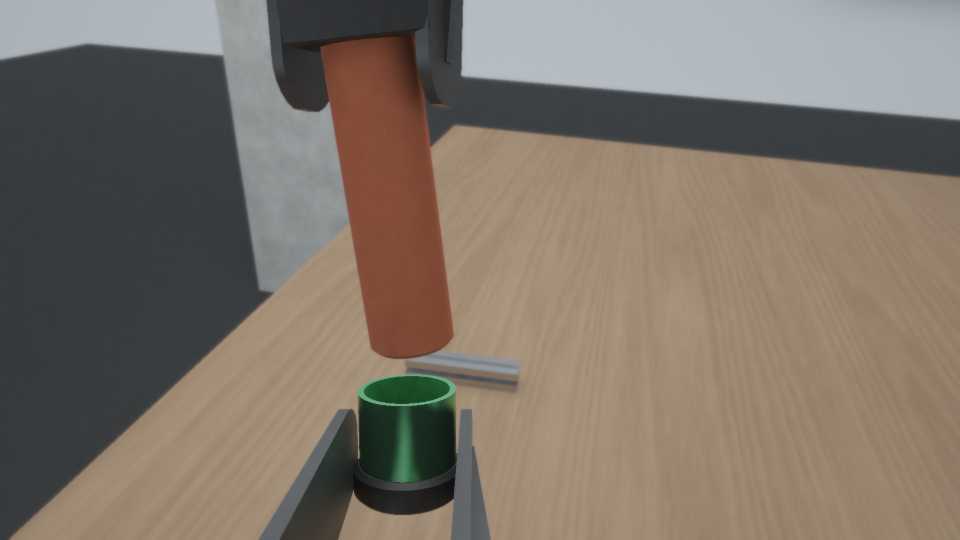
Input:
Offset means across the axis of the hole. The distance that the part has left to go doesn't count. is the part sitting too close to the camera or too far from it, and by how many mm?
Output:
too far from the camera, 2.2 mm
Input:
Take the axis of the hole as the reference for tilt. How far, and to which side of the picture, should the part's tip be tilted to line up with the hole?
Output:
7.0° to the left
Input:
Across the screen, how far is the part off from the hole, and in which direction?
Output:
1.5 mm to the right
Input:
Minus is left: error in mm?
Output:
1.5 mm
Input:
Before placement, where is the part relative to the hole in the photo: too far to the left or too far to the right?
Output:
It's too far to the right.
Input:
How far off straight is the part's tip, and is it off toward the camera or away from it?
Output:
8.0°, away from the camera
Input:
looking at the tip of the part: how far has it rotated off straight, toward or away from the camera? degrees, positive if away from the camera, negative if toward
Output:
+8.0°
